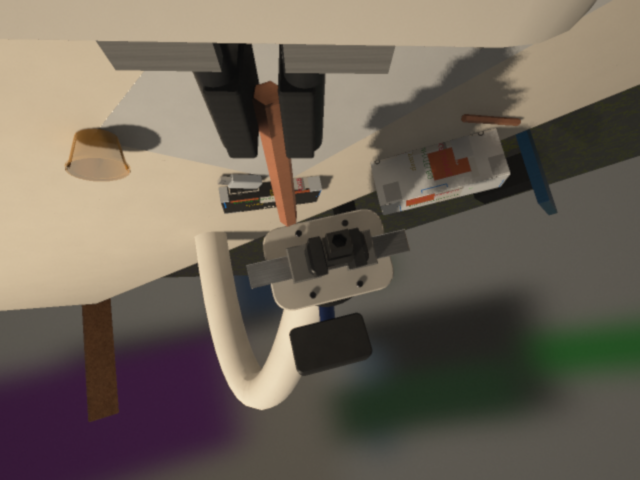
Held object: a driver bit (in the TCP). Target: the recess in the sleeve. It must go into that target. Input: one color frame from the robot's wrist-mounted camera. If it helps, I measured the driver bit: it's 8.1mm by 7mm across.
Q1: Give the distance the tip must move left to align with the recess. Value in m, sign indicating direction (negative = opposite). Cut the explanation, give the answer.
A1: -0.0245
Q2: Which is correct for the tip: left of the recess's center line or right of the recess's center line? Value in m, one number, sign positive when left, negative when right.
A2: 0.0245
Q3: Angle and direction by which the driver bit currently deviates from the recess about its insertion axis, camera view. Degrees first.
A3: 10° counterclockwise
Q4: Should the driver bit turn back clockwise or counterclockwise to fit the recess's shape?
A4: clockwise
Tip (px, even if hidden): (288, 218)
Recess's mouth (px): (339, 240)
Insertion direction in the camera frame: [-0.03, 0.31, 0.95]
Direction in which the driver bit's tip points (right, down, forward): [-0.03, 0.31, 0.95]
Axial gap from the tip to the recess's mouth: 0.0284 m
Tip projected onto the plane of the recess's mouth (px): (292, 239)
